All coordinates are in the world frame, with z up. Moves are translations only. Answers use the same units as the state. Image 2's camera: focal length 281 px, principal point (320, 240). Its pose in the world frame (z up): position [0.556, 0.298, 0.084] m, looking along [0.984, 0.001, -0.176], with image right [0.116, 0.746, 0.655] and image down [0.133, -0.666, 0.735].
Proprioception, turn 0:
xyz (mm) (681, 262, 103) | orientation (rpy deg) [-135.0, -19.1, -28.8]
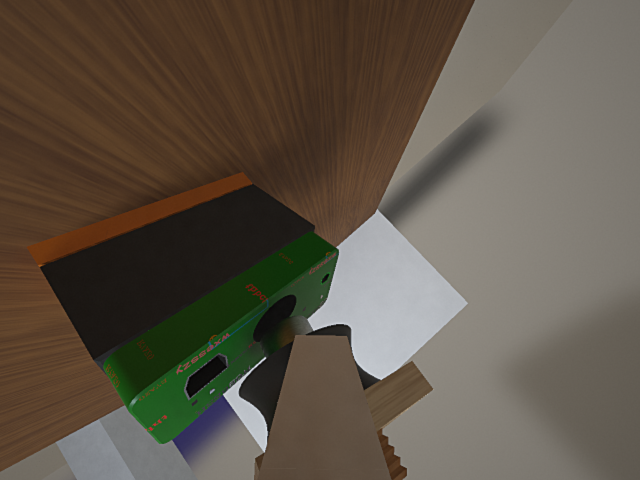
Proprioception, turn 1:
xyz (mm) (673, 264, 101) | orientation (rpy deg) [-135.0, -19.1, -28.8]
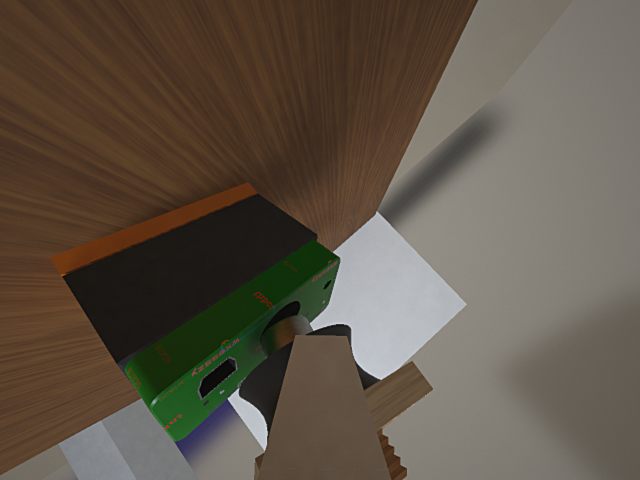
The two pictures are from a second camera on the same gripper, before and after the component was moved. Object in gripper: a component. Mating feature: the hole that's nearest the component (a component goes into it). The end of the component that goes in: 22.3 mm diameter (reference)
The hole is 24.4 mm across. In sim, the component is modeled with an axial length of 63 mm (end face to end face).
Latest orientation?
[-135.0, -19.1, -28.8]
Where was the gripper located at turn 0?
(681, 262, 103)
